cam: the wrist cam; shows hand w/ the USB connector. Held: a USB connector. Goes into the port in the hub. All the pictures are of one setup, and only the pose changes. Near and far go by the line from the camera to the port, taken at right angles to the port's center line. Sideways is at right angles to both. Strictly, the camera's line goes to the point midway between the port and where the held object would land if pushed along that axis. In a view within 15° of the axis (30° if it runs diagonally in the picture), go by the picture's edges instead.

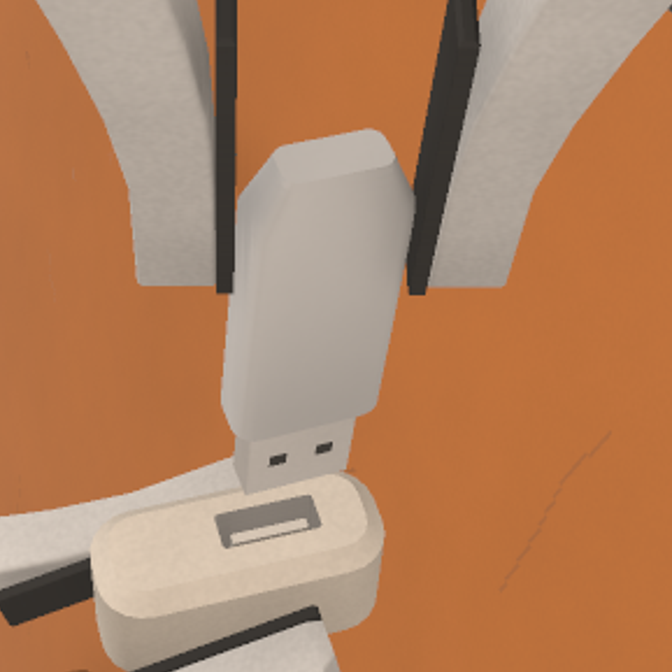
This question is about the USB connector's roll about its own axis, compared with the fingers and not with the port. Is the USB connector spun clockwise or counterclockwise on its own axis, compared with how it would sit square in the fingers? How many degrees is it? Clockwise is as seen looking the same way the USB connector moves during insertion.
counterclockwise, 19°

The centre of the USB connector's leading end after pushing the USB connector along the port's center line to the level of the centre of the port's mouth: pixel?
[284, 563]

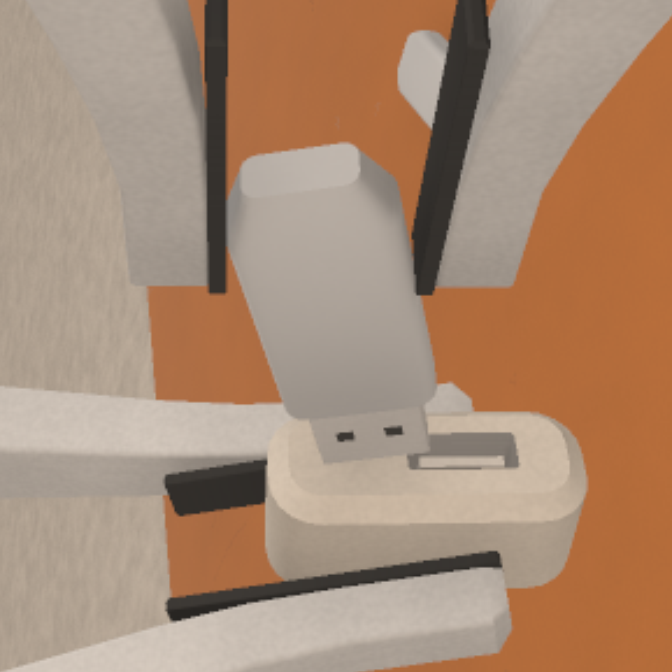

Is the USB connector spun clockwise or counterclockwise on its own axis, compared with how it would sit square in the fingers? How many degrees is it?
counterclockwise, 1°

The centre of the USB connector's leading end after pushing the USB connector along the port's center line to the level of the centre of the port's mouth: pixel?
[374, 453]

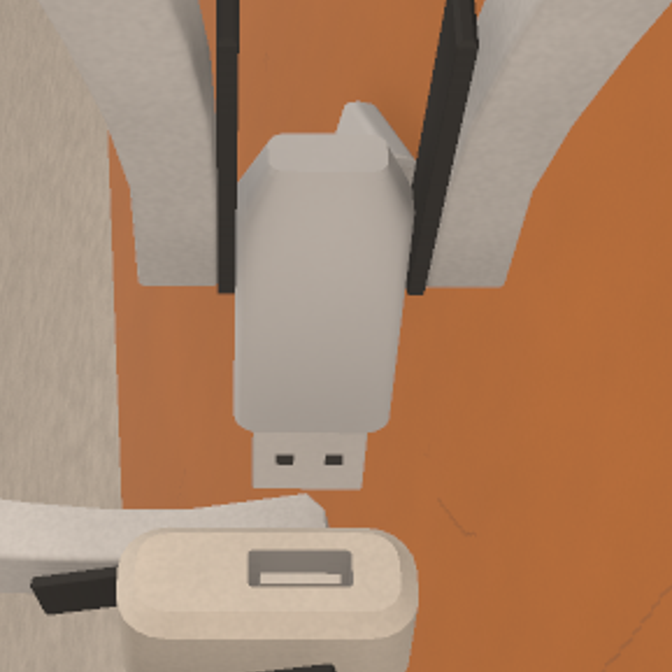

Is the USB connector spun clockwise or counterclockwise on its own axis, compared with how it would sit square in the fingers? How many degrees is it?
0°

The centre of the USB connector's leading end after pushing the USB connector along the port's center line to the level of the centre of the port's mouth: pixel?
[300, 568]

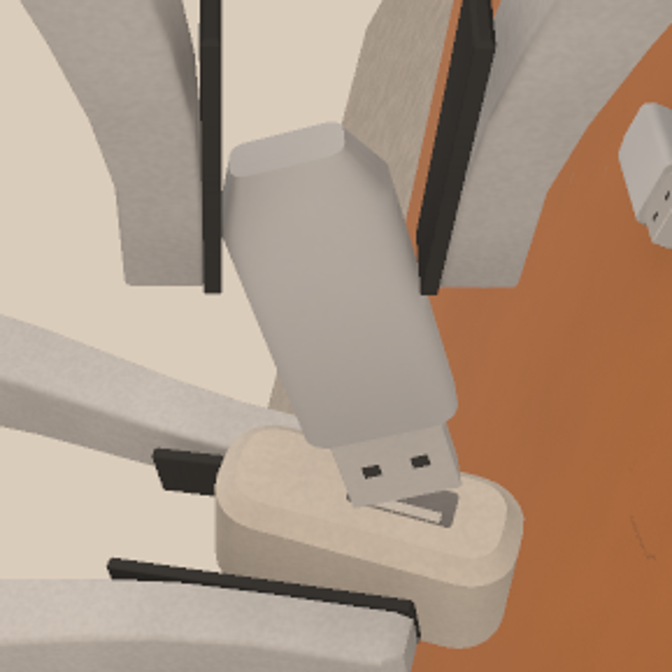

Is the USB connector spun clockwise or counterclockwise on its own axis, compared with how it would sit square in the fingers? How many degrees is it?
counterclockwise, 1°

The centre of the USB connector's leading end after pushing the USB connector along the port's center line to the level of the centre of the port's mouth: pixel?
[398, 536]

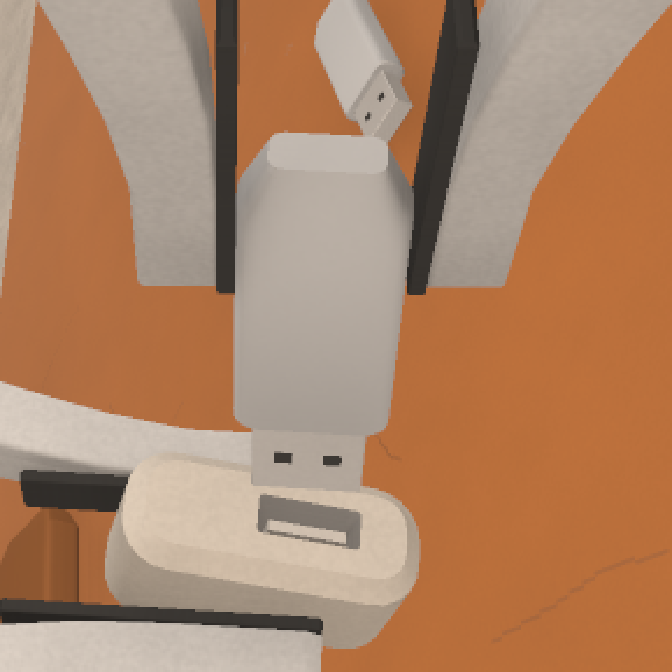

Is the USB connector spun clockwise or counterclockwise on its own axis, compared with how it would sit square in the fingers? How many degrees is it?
clockwise, 4°

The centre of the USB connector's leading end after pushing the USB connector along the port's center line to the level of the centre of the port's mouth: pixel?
[277, 527]

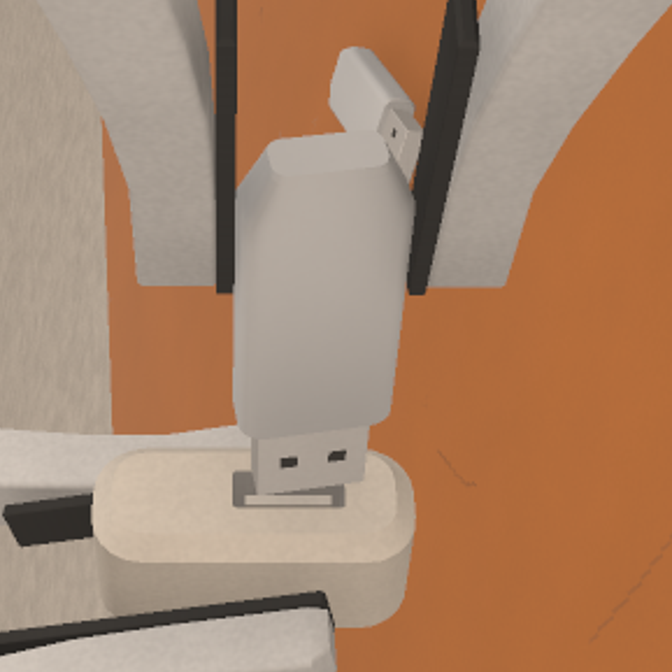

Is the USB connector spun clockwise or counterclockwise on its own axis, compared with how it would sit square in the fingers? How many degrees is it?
counterclockwise, 9°

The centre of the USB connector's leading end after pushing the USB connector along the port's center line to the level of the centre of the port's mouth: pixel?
[306, 485]

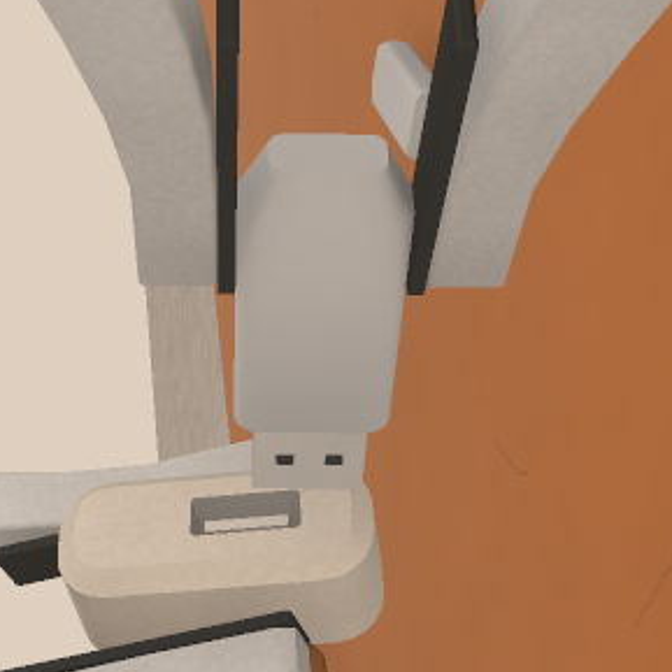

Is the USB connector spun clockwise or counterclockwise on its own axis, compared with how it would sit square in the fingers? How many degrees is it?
0°

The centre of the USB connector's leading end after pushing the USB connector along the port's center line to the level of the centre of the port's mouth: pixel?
[311, 496]

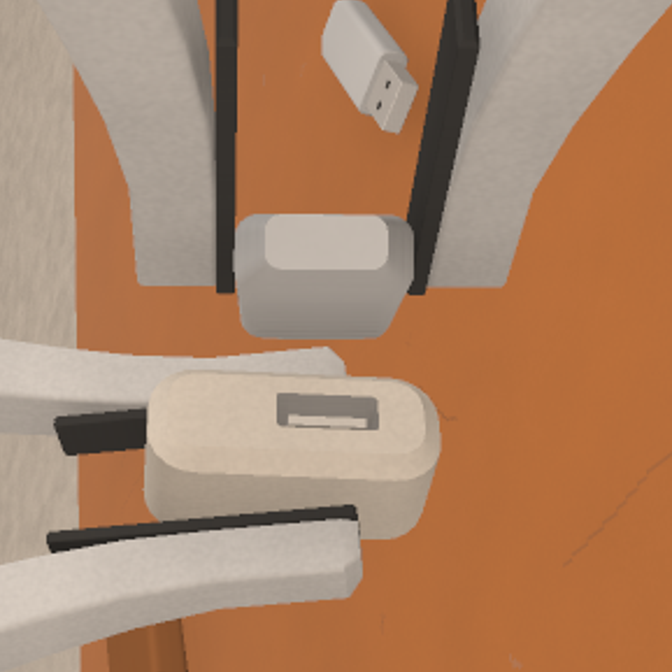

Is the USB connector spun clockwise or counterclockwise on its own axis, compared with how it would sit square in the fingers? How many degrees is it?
clockwise, 1°

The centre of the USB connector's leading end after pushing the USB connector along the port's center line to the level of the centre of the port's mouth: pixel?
[299, 395]
